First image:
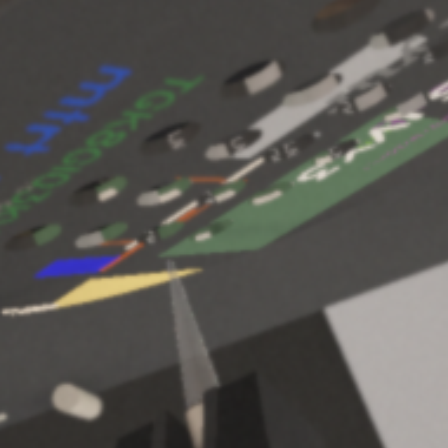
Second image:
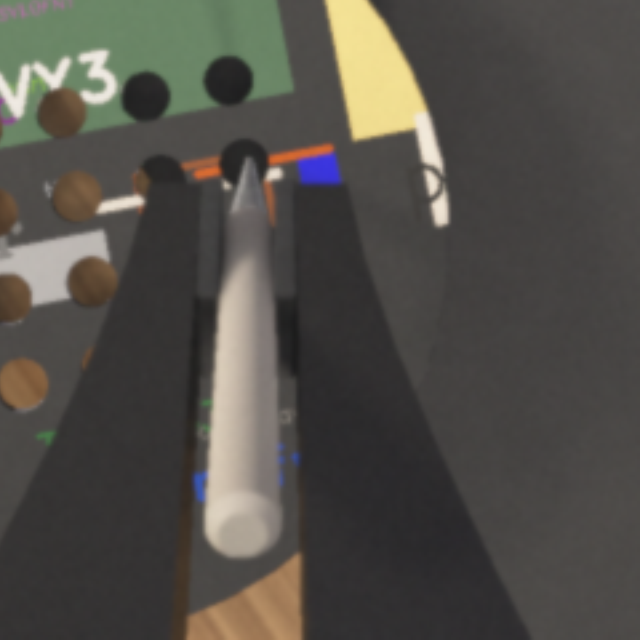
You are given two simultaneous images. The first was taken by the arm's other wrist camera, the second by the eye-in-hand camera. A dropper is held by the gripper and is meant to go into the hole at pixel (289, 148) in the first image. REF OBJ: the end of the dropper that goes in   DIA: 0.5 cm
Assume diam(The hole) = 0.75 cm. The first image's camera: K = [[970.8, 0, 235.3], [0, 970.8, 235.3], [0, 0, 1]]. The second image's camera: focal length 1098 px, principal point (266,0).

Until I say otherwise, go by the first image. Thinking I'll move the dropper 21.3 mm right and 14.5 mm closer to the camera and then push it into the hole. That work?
No. Swing the dropper's back end 6° right and 15° farther from the camera, pivoting on its tip. Then make that move, and guide it straight in.
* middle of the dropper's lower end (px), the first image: (169,262)
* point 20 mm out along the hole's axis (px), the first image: (351,286)
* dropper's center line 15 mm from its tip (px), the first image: (193,355)
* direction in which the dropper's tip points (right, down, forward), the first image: [-0.25, -0.84, 0.48]
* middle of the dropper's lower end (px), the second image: (249,160)
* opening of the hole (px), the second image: (76,197)
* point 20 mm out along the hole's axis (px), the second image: (51,213)
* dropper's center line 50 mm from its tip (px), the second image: (246,343)
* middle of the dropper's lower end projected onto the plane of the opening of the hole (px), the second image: (249,158)
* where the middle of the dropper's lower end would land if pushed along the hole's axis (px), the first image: (159,235)

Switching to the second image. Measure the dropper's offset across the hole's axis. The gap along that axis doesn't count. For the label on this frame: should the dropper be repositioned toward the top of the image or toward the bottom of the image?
Bottom

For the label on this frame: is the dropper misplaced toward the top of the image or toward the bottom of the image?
Top
